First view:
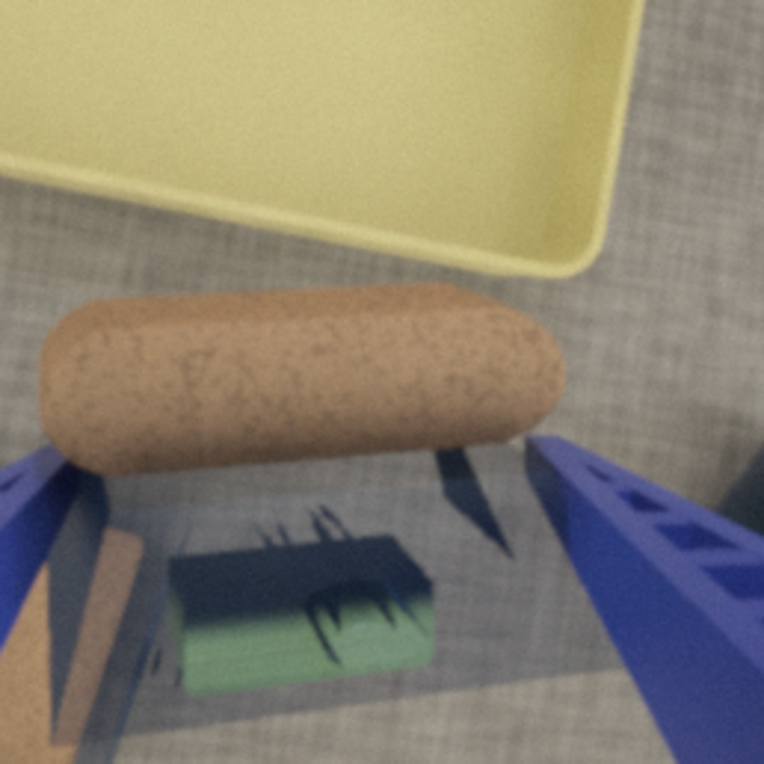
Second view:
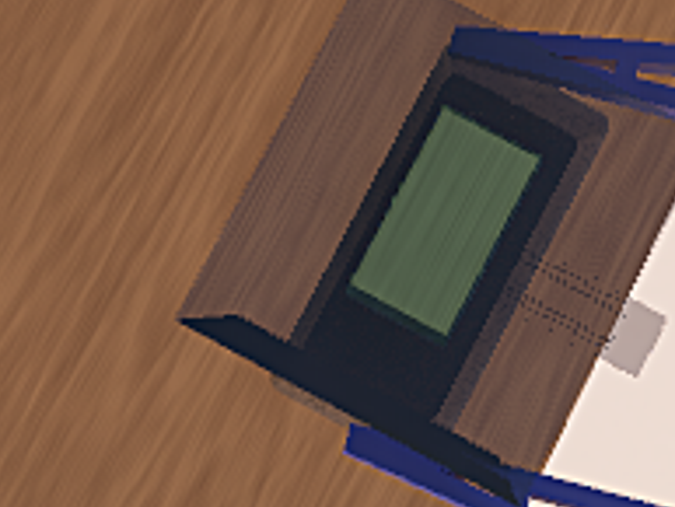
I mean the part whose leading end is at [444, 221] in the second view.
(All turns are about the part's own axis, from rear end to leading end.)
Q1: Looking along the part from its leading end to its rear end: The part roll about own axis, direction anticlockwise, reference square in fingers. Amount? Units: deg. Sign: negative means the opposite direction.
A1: -13.2

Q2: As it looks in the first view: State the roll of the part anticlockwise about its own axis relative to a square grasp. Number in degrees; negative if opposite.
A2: 13.2

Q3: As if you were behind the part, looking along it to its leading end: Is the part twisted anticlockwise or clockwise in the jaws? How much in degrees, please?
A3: Anticlockwise, 13.2°
